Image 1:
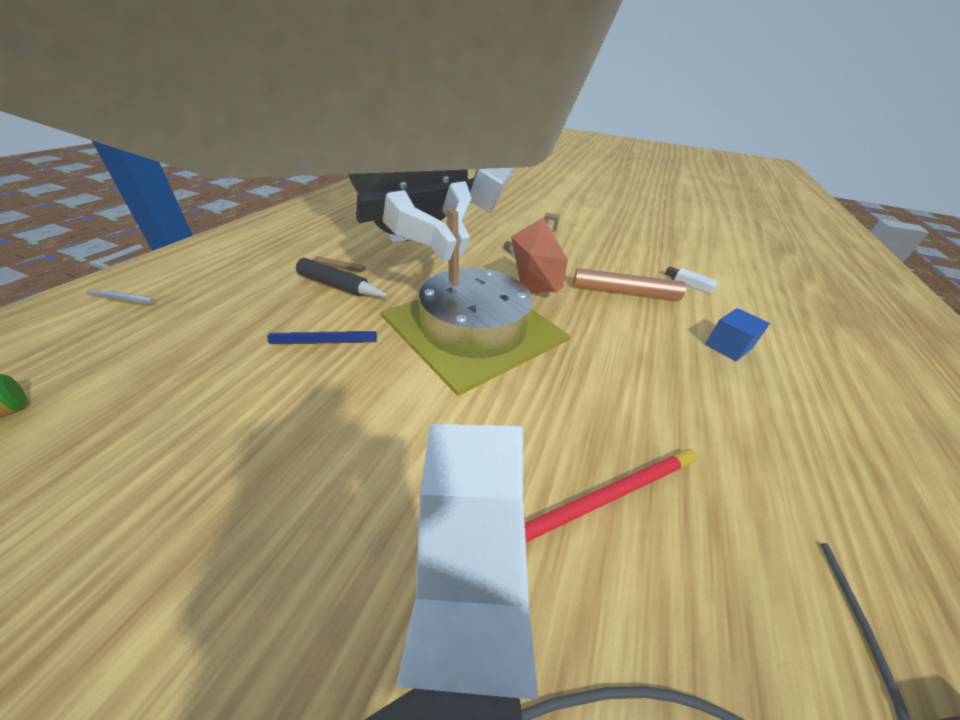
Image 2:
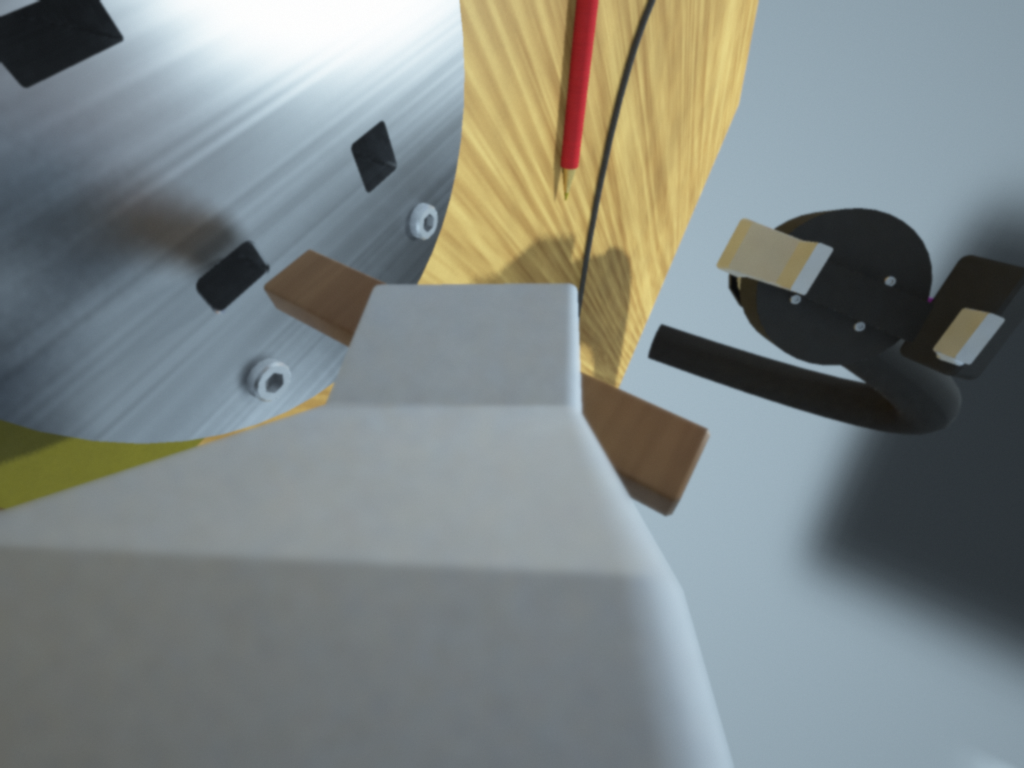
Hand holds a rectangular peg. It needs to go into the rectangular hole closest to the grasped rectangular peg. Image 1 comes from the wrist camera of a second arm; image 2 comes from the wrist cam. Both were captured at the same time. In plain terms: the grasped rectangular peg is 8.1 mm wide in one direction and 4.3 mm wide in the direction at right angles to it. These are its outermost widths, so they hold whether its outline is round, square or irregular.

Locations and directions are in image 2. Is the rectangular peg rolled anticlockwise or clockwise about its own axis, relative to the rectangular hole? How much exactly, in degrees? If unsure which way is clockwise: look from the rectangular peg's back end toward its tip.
1 degree clockwise
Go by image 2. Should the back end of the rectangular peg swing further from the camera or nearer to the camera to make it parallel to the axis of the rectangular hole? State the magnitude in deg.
1 degree further
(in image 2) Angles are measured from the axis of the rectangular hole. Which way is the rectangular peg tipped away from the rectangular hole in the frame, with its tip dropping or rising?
rising
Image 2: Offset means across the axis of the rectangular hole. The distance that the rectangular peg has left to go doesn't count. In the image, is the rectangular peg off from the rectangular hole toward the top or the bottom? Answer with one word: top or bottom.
top
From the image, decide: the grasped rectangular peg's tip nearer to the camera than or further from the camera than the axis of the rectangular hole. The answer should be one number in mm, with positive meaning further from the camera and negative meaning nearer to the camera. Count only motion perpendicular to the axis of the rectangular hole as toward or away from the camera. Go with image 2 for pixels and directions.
2
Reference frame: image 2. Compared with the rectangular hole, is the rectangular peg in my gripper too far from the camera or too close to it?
It's too far from the camera.
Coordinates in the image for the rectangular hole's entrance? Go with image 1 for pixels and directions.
(451,290)
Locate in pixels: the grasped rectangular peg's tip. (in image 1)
(453,284)
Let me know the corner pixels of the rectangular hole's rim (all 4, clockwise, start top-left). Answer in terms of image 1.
(445,288), (450,286), (457,292), (451,294)
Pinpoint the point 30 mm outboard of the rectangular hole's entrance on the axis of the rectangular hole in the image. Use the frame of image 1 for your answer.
(451,253)
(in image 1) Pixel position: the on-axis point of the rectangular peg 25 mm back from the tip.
(453,251)
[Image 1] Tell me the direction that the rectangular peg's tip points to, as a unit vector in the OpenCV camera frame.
[-0.03, 0.78, 0.63]
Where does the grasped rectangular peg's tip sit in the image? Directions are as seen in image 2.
(292,278)
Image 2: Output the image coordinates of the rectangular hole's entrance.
(235,277)
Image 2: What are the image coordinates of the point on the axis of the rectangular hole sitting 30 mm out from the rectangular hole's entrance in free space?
(419,358)
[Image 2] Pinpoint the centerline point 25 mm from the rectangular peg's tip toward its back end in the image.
(445,353)
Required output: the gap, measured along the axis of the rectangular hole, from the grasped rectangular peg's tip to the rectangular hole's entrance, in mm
7
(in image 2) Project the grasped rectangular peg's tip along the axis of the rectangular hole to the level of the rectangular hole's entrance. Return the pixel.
(254,262)
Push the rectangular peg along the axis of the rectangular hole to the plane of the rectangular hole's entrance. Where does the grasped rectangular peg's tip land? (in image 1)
(453,292)
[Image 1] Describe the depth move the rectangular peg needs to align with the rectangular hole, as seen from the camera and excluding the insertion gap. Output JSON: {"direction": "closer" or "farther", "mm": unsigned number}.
{"direction": "farther", "mm": 3}
